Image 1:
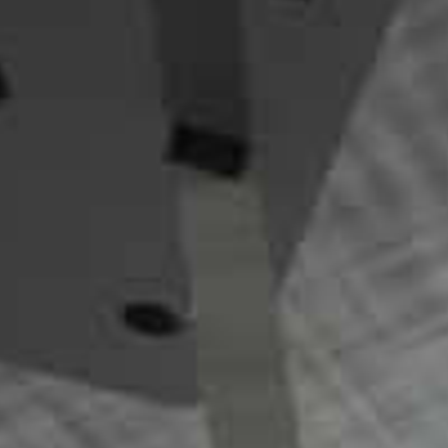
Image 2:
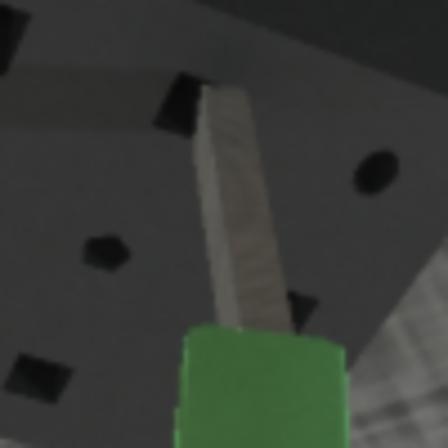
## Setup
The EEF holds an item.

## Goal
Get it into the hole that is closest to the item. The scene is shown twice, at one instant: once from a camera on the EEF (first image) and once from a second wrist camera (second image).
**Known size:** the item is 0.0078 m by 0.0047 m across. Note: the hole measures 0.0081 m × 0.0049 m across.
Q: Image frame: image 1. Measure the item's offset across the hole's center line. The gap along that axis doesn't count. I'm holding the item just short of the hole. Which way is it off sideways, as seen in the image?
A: Right.
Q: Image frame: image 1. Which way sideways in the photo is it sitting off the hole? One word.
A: right
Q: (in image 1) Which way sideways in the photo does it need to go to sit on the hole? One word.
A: left
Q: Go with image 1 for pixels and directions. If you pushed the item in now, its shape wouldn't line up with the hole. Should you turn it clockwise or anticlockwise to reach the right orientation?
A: Turn it clockwise.
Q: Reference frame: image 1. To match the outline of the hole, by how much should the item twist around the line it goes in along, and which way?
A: Clockwise, 17°.
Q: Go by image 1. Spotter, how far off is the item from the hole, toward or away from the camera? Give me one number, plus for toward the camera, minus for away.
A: -3.4 mm
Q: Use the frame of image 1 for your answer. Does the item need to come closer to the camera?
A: Yes.
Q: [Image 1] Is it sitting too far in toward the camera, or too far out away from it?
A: Too far out away from it
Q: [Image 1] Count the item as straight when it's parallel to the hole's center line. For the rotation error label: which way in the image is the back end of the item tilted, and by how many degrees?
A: Right, 10°
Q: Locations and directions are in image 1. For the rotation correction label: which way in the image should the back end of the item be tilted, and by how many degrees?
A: Left, 10°
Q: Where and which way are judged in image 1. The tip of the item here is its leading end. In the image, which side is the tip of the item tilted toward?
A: Left
